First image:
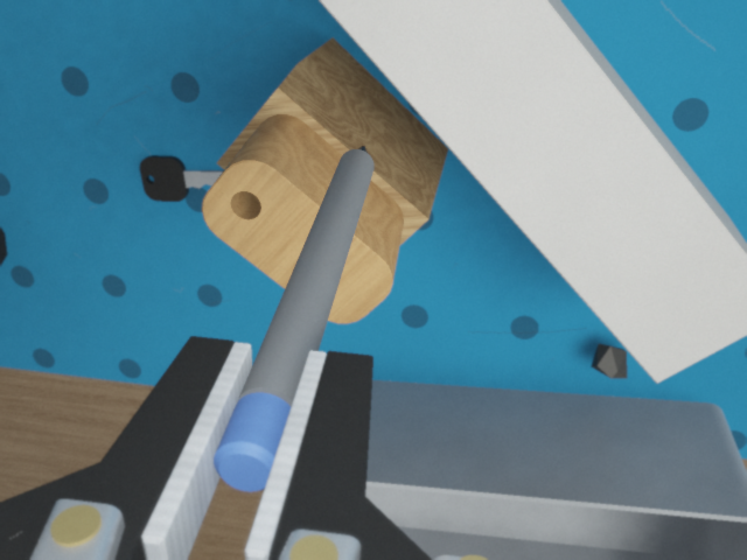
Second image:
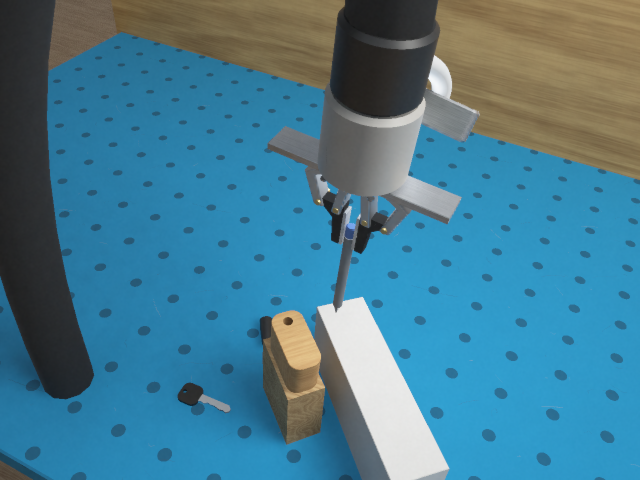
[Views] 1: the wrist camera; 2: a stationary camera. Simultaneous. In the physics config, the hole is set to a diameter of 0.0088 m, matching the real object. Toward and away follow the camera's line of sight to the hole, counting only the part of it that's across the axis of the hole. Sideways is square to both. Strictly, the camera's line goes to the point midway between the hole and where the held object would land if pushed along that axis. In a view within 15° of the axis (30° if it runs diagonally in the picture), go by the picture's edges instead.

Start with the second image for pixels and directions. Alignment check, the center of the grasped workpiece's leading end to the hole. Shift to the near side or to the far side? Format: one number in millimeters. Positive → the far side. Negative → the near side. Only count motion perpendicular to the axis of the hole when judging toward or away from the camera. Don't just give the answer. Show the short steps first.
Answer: The second image: leading end at (336, 312), hole at (287, 321)
The first image: leading end at (363, 147), hole at (245, 205)
Let g be the gap along the axis, d the offset away from the second image's camera, and s the offset to the right in the second image
s ≈ 40.6 mm
In the second image it looks 10.7 mm out along the axis: 0.57 g + 0.82 d - 0.06 s = 10.7
In the first image it looks -27.9 mm out along the axis: 0.51 g - 0.51 d - 0.7 s = -27.9
Solving: g = 10.1 mm, d = 9.0 mm
Answer: -9.0
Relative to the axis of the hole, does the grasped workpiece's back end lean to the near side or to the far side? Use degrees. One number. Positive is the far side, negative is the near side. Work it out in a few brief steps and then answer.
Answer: Leading end at (336, 312)
50 mm back along its center line: (342, 276)
If it were straight, that would be at (342, 276)
The difference has a component of 0.0 px to the near side
At about 0.95 px/mm, that's 0.0 / 0.95 = 0.0 mm
Its back end leans asin(0.0 / 50) = 0° that way
Answer: 0
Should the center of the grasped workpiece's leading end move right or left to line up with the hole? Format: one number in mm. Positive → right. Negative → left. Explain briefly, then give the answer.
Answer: Leading end at (336, 312), hole at (287, 321)
Gap along the axis ≈ 9.6 mm
Pushed straight in, it lands at (334, 318)
Its miss has a component of 46.2 px right
Scale that way ≈ 1.14 px/mm
Offset = 46.2 / 1.14 = 40.5 mm
Answer: -40.5
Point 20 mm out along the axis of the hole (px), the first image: (224, 238)
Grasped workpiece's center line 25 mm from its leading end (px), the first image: (348, 188)
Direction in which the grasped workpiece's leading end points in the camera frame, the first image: [0.12, -0.52, 0.85]
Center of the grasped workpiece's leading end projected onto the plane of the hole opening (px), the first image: (368, 133)
